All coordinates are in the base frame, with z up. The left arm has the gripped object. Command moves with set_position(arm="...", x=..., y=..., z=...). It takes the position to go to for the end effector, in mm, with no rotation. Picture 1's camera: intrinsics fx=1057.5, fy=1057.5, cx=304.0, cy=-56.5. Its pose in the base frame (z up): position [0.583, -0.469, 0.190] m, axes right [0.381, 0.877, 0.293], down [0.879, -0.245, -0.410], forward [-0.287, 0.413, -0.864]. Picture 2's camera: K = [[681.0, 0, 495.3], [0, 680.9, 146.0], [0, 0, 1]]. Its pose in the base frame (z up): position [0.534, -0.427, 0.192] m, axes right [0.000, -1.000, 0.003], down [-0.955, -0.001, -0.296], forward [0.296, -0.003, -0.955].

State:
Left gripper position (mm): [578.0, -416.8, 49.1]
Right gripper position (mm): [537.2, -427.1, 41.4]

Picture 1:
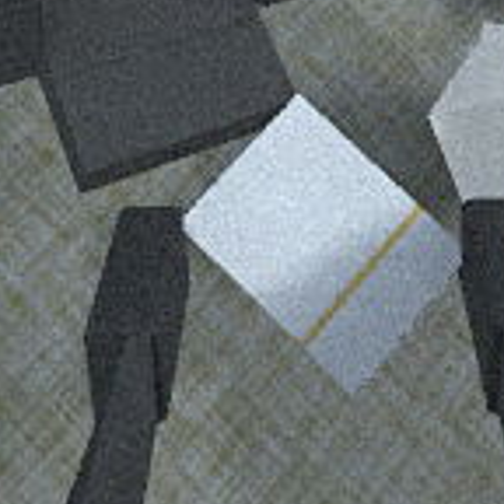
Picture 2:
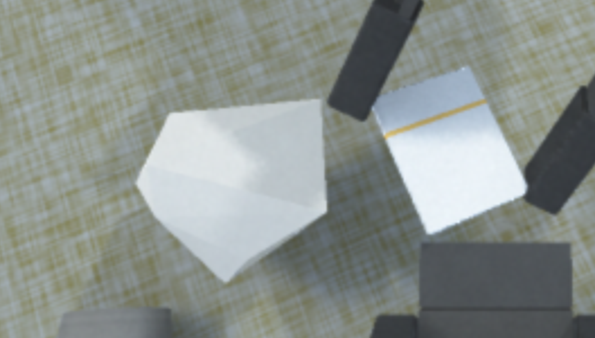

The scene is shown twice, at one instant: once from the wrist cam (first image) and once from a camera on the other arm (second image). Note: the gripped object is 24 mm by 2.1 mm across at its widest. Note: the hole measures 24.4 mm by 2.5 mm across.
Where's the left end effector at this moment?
[578.0, -416.8, 49.1]
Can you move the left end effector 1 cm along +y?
set_position(arm="left", x=578.0, y=-406.8, z=49.1)
